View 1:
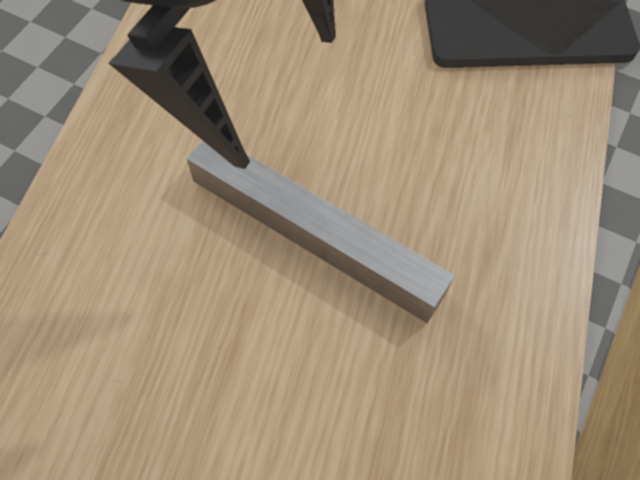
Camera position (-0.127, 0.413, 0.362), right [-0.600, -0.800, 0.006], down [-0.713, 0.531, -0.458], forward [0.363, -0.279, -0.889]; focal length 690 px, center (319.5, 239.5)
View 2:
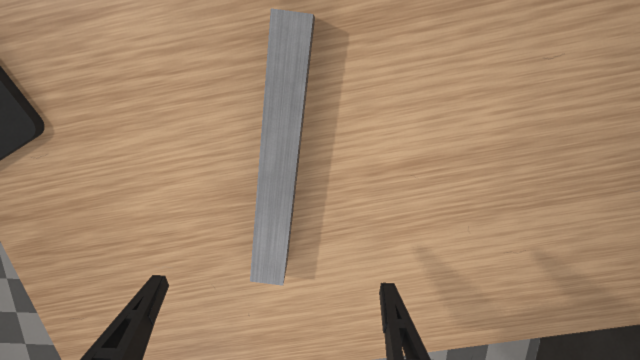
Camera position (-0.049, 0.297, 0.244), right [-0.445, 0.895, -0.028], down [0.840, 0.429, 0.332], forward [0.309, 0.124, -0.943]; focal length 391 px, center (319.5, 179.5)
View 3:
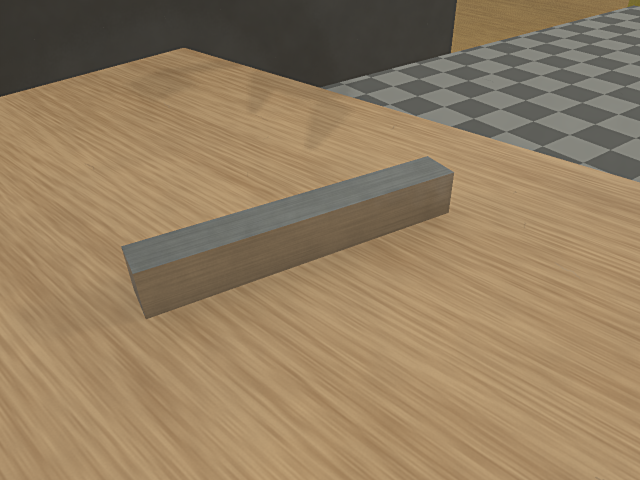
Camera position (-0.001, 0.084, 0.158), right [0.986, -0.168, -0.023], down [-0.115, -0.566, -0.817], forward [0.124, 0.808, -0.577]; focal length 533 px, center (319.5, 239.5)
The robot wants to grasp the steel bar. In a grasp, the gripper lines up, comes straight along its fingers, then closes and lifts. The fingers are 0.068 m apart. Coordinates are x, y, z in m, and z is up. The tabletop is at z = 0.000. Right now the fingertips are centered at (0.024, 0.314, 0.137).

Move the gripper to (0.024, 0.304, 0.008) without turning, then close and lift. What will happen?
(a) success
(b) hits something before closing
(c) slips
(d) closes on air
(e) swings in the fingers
a

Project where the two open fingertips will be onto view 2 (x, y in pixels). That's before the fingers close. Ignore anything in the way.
(233, 156) and (341, 159)

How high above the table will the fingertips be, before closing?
0.008 m

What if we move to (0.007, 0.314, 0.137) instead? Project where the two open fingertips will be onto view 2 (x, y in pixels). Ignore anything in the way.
(185, 238) and (407, 245)

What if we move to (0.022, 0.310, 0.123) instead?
(174, 246) and (367, 252)

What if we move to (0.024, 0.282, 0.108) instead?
(119, 203) and (297, 209)
